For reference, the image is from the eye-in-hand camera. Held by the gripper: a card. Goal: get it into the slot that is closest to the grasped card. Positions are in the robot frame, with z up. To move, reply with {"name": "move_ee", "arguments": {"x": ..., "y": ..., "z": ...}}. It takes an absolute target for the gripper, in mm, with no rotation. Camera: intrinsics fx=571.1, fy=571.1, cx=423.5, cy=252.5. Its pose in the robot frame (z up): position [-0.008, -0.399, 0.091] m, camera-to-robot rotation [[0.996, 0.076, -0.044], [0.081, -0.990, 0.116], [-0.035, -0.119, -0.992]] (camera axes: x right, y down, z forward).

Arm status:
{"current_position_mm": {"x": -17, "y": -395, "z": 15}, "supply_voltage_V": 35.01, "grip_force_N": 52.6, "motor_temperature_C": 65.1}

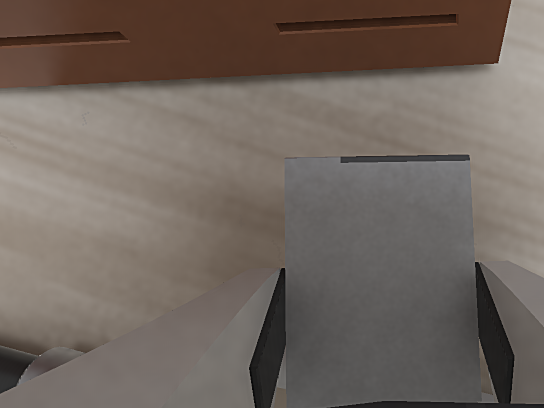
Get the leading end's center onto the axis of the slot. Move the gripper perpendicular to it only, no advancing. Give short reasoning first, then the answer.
Now at {"x": -17, "y": -395, "z": 15}
Move by {"x": -1, "y": 0, "z": 0}
x: -17 - 1 = -18
y: -395 + 0 = -395
z: 15 + 0 = 15
Answer: {"name": "move_ee", "arguments": {"x": -18, "y": -395, "z": 15}}
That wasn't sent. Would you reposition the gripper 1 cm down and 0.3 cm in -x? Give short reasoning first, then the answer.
Now at {"x": -17, "y": -395, "z": 15}
Move by {"x": -3, "y": 0, "z": -10}
x: -17 - 3 = -20
y: -395 + 0 = -395
z: 15 - 10 = 5
Answer: {"name": "move_ee", "arguments": {"x": -20, "y": -395, "z": 5}}
